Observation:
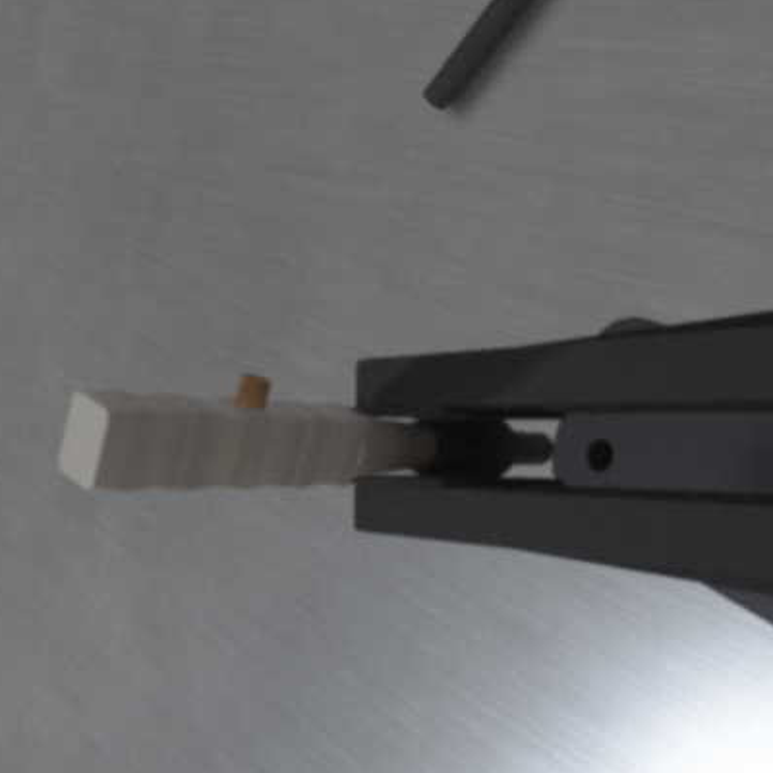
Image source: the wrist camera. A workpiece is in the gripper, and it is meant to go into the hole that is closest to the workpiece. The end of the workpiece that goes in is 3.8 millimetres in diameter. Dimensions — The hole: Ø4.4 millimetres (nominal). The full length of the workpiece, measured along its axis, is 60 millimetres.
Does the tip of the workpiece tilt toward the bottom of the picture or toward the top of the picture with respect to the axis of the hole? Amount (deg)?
3.2° up
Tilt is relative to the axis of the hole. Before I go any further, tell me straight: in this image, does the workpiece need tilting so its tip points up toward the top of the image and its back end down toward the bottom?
No
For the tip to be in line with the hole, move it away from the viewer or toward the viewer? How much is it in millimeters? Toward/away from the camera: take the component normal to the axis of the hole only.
8.1 mm away
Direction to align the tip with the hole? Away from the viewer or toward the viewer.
away
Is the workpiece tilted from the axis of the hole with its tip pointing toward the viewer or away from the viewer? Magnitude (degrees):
7.2° away
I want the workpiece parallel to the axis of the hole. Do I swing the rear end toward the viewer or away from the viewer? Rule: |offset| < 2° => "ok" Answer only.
away
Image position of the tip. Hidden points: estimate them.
(540,448)
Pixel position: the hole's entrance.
(599,455)
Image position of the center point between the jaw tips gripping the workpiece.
(383,445)
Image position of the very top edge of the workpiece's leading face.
(541,432)
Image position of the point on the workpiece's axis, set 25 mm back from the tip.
(394,446)
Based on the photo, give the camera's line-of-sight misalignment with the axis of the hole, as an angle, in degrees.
38.5
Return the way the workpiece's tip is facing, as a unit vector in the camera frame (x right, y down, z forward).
[0.65, -0.03, 0.76]
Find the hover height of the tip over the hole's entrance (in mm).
21.0
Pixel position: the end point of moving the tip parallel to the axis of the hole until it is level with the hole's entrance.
(650,461)
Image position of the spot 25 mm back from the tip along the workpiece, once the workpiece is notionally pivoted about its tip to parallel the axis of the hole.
(373,429)
